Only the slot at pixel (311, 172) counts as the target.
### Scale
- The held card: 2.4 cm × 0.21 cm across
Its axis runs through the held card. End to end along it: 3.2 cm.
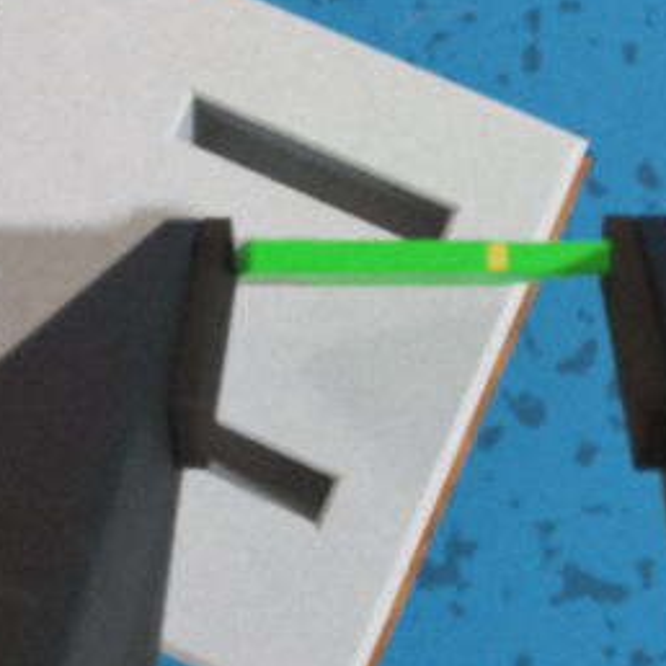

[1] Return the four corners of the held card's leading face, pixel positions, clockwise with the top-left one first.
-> (220, 260), (495, 262), (495, 286), (220, 285)

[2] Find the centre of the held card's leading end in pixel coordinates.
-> (359, 273)

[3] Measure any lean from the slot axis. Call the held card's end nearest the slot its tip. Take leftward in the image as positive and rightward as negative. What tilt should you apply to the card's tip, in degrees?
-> -11°

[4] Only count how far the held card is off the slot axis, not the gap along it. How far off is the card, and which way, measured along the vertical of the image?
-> 9.5 mm toward the bottom

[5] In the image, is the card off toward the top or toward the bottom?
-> Bottom

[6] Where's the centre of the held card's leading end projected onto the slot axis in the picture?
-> (307, 165)

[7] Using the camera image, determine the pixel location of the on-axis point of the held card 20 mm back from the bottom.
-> (400, 264)

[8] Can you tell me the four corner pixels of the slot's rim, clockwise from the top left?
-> (192, 94), (453, 209), (434, 252), (172, 135)

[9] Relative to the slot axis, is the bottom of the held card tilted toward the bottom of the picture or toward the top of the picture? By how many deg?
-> 1 degree up

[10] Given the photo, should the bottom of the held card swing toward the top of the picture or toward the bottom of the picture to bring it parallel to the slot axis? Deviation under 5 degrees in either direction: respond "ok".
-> ok

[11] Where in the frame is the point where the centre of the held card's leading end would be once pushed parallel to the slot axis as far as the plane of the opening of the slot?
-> (361, 277)

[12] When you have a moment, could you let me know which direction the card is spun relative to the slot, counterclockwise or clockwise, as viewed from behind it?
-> Counterclockwise

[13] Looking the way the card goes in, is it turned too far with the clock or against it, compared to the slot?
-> Against it

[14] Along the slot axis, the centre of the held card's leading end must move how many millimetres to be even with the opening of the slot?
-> Unclear when looking along the axis: roughly 0 to 12 mm. A side view would settle it.
